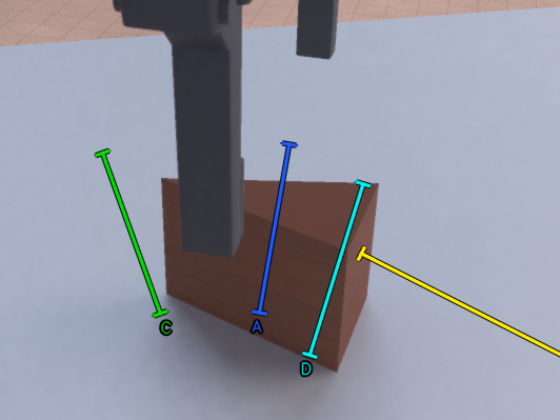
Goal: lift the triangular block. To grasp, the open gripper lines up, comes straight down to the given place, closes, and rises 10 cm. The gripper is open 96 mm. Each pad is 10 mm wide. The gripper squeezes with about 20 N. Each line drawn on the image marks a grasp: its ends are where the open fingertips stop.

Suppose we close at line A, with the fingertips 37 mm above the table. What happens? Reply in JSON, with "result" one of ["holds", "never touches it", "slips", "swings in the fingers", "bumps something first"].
{"result": "holds"}
